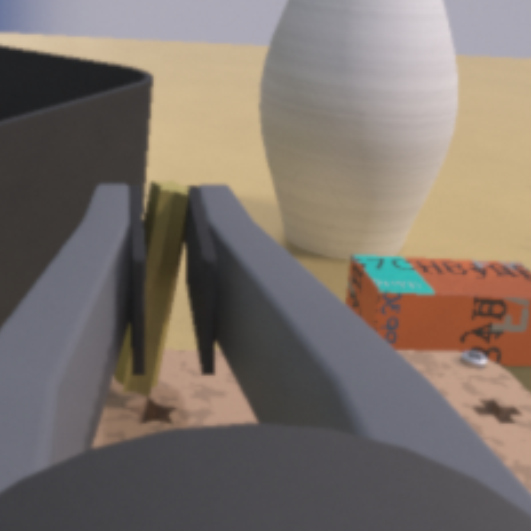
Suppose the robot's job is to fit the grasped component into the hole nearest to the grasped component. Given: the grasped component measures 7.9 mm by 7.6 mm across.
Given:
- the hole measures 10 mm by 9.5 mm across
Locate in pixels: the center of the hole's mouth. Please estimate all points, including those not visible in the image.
(152, 412)

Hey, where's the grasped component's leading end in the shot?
(135, 386)

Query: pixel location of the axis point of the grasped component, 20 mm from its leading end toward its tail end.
(155, 281)

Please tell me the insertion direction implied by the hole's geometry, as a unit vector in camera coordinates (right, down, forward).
[-0.07, 0.99, 0.15]

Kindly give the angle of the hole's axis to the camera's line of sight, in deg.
62°

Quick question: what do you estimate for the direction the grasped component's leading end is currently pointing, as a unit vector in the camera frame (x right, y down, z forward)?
[-0.17, 0.97, 0.15]

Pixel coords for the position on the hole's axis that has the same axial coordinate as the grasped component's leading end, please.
(153, 396)

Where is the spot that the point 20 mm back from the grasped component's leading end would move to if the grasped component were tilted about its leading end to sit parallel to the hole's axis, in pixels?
(143, 280)

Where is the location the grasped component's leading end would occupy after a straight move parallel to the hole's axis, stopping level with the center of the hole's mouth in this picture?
(134, 401)

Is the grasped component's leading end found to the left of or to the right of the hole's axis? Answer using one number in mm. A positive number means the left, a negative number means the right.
3.4

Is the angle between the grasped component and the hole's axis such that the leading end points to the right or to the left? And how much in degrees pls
Left, 6°

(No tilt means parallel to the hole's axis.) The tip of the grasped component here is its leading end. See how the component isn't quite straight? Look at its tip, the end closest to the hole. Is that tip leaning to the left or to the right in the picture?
Left

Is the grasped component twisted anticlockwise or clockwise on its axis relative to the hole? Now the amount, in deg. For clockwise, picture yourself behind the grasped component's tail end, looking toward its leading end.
Clockwise, 7°

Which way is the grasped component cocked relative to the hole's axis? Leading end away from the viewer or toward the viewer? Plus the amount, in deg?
0°

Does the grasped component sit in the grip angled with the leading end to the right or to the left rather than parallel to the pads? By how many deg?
Left, 10°

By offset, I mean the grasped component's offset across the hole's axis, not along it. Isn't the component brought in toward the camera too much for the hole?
No

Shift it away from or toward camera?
Toward

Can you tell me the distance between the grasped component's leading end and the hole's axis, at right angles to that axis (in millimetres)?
4.6 mm
